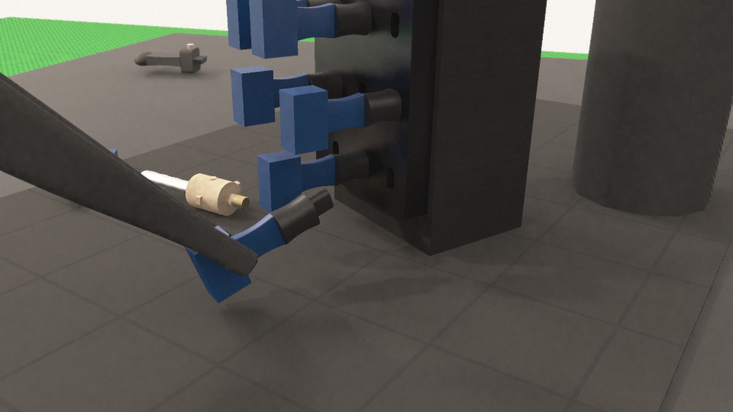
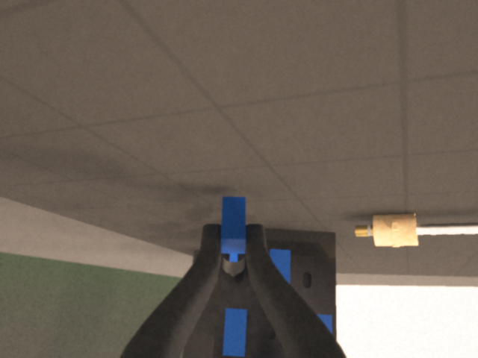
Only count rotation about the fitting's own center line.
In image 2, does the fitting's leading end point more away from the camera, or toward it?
away
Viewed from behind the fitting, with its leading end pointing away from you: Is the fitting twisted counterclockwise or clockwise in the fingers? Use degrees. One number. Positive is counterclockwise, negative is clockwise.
-1
